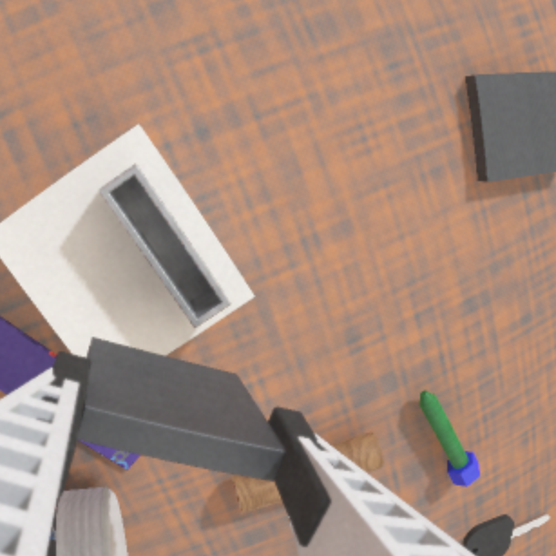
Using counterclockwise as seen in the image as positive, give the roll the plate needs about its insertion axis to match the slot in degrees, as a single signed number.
-39
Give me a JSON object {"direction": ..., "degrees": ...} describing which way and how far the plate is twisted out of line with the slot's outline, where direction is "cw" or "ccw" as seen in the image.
{"direction": "ccw", "degrees": 39}
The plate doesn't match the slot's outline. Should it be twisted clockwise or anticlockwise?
clockwise
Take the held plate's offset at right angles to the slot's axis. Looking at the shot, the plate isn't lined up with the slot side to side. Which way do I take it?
Right
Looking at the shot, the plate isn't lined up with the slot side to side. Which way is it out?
Left
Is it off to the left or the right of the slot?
left
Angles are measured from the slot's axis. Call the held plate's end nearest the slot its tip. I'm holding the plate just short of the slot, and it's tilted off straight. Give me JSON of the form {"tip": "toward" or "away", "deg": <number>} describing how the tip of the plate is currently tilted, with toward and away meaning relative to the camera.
{"tip": "away", "deg": 2}
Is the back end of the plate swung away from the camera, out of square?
No
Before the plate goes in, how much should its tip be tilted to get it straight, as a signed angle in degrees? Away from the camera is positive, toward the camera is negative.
-2°
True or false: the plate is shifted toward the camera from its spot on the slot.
False
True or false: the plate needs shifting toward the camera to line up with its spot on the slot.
True
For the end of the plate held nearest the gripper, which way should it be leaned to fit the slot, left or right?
left
